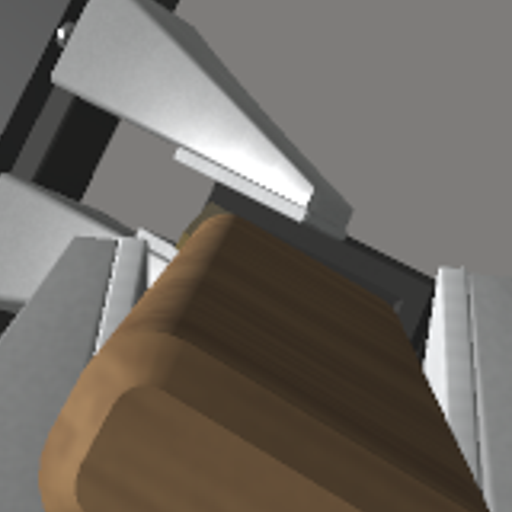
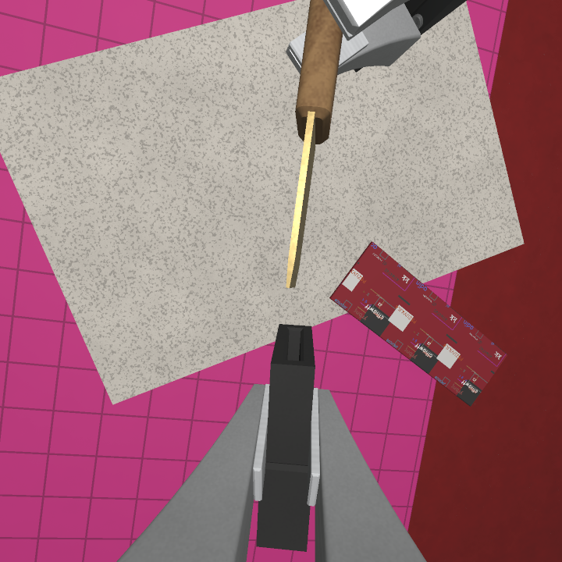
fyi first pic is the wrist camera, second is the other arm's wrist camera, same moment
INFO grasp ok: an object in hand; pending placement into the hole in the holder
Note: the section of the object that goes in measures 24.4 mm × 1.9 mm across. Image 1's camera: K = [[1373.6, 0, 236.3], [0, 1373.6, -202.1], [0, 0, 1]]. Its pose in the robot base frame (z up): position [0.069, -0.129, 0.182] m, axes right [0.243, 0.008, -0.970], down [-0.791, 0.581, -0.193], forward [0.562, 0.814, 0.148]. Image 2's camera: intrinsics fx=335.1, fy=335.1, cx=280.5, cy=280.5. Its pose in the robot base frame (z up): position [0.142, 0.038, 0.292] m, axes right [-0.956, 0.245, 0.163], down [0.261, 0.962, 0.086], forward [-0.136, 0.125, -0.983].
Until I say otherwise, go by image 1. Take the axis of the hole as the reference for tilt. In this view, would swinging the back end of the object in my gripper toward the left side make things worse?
No
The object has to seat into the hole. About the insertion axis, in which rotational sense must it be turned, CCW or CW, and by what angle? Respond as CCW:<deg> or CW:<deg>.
CCW:4
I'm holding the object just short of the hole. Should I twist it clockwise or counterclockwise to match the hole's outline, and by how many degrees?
Counterclockwise, 4 degrees.
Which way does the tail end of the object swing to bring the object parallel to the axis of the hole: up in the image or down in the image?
up
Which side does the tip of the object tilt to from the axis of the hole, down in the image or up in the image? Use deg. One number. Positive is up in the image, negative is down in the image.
9
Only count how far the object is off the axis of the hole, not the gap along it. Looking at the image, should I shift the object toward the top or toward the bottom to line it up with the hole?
Shift it toward the bottom of the image.
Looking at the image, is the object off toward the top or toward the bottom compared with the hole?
It's off toward the top of the image.
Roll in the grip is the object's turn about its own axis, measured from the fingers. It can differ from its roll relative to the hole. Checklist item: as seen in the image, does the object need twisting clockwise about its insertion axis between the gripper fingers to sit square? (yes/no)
No
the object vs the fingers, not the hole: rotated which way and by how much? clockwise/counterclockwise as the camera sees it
clockwise, 24°
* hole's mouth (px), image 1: [303, 272]
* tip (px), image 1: [290, 252]
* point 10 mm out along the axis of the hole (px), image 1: [294, 269]
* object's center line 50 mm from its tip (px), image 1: [287, 306]
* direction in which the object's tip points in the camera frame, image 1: [0.04, 0.22, 0.98]
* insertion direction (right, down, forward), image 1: [0.18, 0.35, 0.92]
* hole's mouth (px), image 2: [294, 341]
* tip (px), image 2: [291, 287]
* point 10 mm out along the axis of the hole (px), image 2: [296, 311]
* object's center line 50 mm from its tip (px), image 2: [312, 127]
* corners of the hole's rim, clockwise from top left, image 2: [289, 328], [300, 328], [300, 359], [285, 358]
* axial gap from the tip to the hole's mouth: 18 mm
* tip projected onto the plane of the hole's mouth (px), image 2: [287, 341]
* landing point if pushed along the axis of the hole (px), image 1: [308, 258]
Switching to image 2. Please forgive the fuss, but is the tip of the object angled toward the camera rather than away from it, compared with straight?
Yes
